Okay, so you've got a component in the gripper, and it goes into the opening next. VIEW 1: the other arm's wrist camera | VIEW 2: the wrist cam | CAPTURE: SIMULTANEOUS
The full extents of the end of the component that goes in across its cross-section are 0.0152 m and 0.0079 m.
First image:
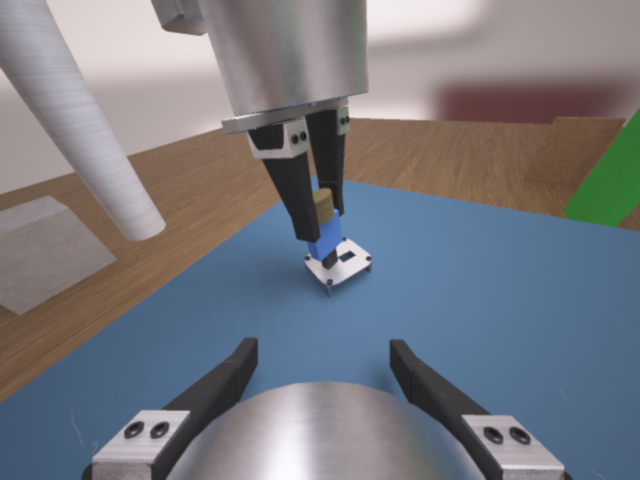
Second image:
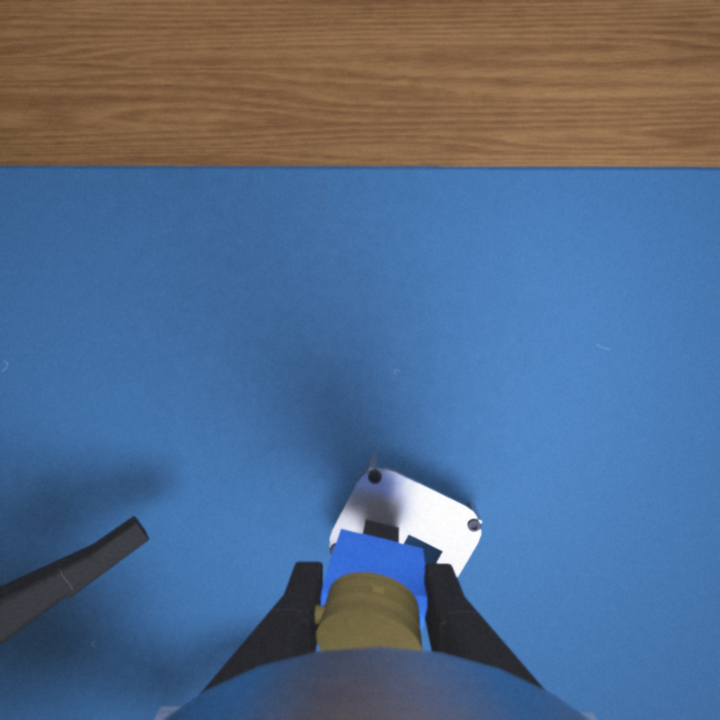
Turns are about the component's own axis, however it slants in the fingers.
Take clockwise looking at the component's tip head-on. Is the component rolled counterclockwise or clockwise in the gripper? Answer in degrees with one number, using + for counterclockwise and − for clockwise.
+12
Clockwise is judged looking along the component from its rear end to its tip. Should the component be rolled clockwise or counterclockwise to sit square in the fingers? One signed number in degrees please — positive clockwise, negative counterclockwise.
-12
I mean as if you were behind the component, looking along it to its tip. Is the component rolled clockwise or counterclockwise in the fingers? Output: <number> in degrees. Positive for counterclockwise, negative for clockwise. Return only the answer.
-12
